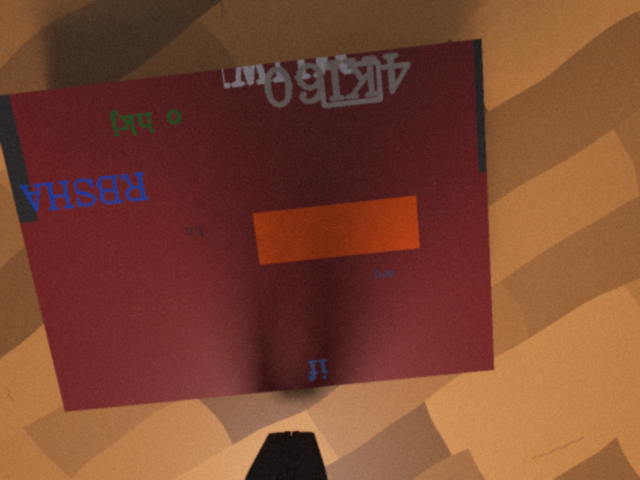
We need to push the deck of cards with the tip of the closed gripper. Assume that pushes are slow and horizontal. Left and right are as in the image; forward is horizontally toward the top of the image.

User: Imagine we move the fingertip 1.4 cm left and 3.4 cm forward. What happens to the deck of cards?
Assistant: It slides, and turns clockwise by about 10° (seen from above).

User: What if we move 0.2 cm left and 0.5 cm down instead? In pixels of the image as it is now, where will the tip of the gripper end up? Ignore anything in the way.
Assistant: (284, 428)
